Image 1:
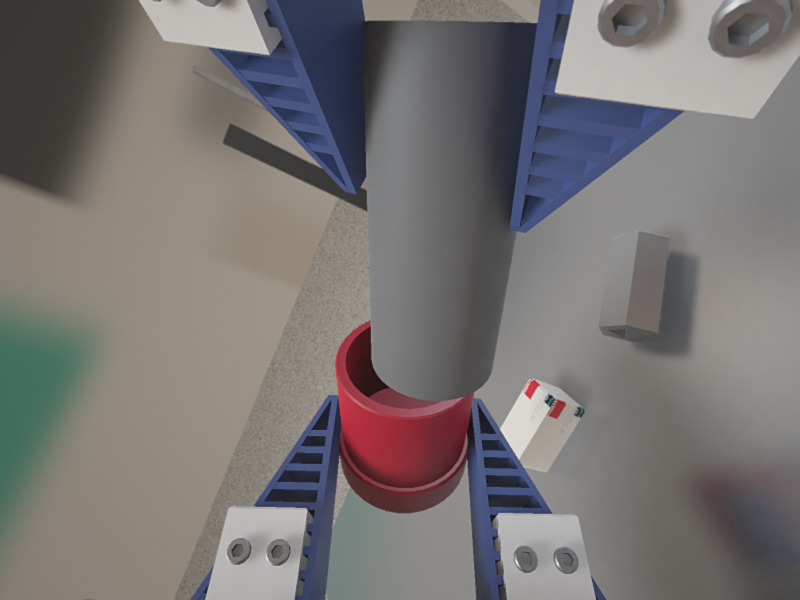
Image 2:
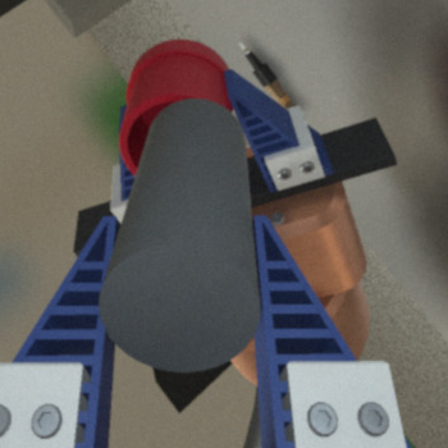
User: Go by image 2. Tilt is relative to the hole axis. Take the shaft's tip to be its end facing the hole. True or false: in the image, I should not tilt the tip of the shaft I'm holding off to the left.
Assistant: False

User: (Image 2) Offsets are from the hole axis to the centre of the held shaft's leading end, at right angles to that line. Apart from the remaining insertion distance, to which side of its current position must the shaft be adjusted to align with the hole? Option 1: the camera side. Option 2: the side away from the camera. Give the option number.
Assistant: 2

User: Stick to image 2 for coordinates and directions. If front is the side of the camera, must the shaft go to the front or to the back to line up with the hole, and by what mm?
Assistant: To the back, 1.8 mm.

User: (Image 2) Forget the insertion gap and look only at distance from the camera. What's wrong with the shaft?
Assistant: Too close to the camera.

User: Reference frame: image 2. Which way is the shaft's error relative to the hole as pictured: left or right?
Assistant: Right

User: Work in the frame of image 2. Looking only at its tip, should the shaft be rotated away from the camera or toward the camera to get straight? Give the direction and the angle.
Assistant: Toward the camera, 5°
